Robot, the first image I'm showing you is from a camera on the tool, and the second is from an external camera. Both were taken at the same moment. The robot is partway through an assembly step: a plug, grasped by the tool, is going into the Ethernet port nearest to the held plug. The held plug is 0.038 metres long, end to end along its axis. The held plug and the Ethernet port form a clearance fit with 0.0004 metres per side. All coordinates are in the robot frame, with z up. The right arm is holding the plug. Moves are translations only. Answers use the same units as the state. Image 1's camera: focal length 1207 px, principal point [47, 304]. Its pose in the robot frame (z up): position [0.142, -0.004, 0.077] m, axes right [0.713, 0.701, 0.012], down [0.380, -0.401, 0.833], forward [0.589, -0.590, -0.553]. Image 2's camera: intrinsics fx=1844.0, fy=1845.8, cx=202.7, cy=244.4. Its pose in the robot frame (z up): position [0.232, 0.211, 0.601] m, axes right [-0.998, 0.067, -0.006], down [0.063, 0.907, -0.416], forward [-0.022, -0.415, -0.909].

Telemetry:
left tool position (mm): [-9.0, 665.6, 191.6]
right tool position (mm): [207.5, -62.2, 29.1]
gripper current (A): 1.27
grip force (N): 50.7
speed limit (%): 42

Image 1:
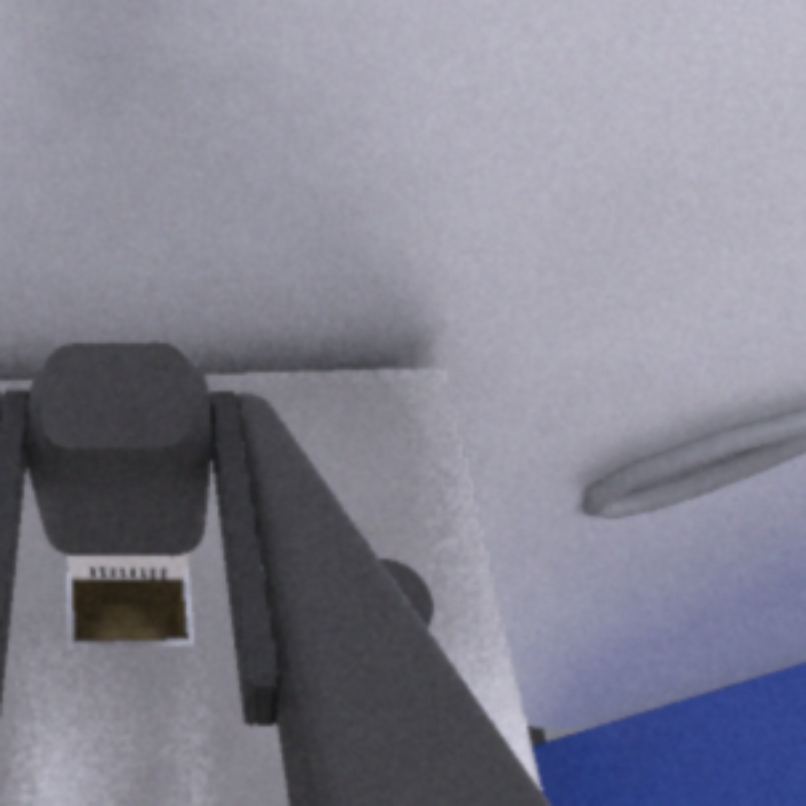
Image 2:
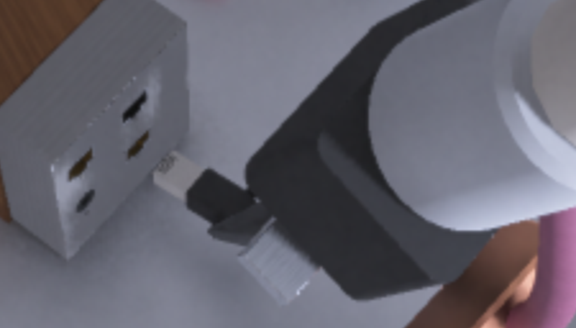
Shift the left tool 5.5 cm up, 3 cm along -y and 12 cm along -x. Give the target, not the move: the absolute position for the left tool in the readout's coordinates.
[-129.0, 635.6, 246.6]
